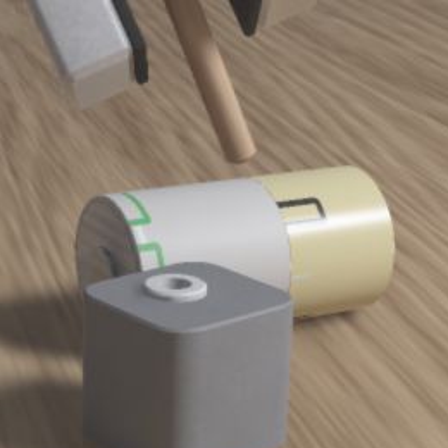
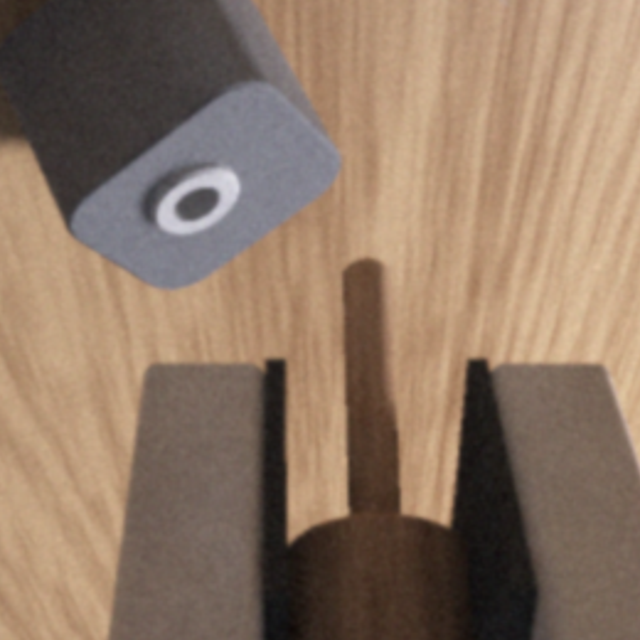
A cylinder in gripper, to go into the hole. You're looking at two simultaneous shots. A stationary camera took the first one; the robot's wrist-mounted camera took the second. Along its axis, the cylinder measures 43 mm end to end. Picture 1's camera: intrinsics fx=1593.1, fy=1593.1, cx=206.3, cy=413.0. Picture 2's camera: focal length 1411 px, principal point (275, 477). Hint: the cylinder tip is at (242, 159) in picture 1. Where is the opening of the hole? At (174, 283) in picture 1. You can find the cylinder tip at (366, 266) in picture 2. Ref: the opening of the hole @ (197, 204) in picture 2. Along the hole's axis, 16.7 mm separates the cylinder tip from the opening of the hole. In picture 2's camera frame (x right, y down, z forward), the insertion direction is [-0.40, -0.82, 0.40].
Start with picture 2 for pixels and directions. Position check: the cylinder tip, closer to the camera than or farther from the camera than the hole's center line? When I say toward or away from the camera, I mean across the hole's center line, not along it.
Closer

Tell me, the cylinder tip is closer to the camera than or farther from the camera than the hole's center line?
Closer

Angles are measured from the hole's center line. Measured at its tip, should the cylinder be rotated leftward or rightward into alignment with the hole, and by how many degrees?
Leftward, 22°

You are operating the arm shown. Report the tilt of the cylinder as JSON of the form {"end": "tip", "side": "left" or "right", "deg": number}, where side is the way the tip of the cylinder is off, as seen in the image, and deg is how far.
{"end": "tip", "side": "right", "deg": 22}
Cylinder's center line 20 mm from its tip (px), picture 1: (193, 31)
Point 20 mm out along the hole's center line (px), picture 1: (178, 147)
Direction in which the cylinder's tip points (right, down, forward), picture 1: [0.36, 0.82, 0.45]
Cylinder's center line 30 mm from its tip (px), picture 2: (376, 565)
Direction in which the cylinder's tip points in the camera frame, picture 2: [0.00, -0.90, 0.43]
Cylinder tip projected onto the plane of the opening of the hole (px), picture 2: (294, 136)
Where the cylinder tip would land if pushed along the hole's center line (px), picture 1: (238, 269)

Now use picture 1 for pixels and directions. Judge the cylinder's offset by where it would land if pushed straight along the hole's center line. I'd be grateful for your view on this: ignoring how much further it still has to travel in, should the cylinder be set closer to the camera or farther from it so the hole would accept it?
closer
